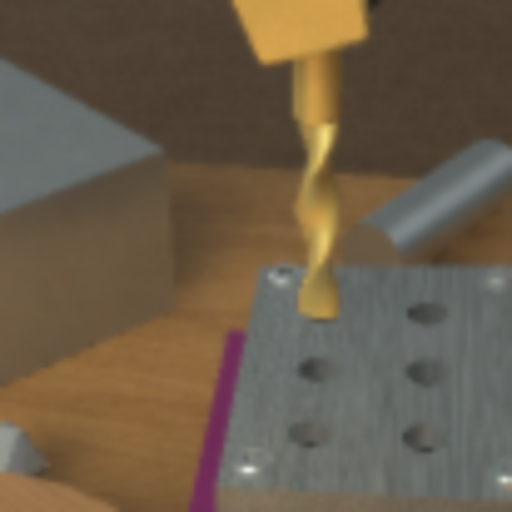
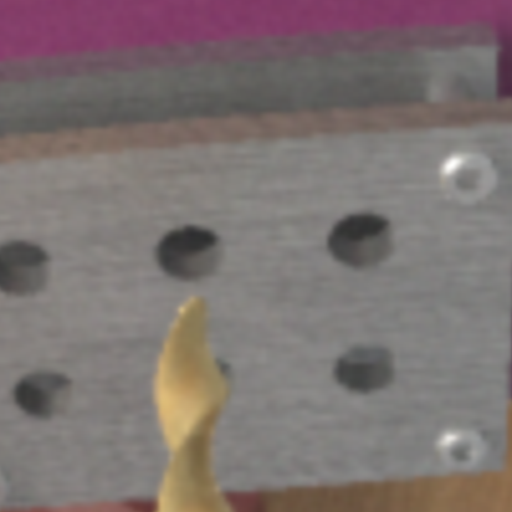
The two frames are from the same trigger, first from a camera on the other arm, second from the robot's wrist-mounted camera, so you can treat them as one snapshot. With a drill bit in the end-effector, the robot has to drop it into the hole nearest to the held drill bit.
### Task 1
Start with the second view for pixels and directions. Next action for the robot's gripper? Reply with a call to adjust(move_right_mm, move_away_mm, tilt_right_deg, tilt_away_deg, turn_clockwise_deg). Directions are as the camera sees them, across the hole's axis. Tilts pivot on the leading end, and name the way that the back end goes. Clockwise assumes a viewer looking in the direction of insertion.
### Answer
adjust(0.0, 0.0, 0, 0, 0)
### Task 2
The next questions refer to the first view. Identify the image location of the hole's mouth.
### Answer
(318, 369)
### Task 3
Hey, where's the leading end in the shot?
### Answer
(318, 313)
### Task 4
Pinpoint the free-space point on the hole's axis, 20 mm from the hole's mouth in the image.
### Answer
(318, 271)
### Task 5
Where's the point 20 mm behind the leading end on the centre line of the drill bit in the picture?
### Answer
(318, 208)
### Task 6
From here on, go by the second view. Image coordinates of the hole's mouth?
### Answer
(190, 253)
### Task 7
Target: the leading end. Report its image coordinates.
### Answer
(191, 323)
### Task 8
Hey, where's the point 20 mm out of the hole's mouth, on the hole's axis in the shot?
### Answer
(192, 377)
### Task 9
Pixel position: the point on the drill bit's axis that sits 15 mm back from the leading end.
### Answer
(193, 424)
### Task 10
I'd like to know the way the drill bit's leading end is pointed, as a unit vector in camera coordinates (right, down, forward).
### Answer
[-0.09, -0.72, 0.68]
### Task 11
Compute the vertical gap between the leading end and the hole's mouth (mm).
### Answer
12 mm
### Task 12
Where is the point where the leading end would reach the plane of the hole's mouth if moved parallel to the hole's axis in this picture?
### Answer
(190, 254)
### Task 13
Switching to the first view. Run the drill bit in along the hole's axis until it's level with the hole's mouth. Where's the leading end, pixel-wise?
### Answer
(318, 369)
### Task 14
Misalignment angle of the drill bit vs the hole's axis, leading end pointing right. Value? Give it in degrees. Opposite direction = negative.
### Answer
0
